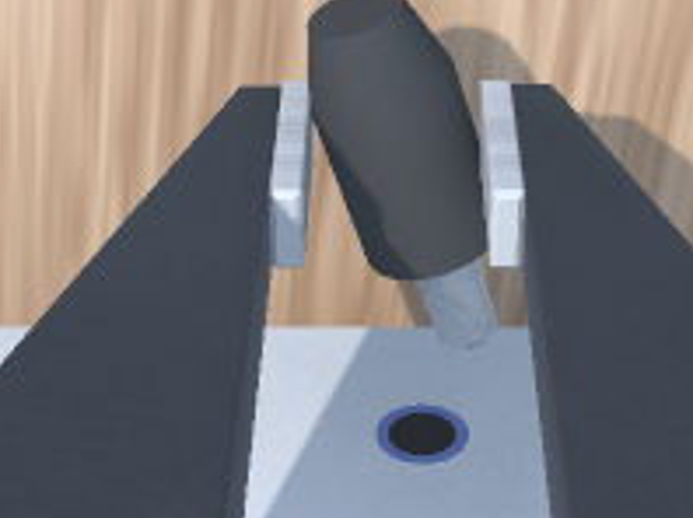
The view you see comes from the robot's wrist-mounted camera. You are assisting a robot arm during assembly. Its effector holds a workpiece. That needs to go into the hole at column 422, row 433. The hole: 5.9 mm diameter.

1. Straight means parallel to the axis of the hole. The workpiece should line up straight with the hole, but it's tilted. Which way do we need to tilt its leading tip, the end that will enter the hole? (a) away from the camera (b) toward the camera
b

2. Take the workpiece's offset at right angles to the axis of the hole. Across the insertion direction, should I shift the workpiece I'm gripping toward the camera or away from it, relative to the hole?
I should shift it toward the camera.

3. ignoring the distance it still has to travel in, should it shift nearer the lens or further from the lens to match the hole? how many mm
nearer the lens, 7.0 mm

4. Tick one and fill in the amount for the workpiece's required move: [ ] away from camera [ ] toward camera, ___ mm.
Toward camera, 7.0 mm

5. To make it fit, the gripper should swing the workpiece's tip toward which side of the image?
Left

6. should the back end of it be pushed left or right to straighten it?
right

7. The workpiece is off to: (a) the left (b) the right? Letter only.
b

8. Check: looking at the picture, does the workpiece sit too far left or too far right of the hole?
Too far right

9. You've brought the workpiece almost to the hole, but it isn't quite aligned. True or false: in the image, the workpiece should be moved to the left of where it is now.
True
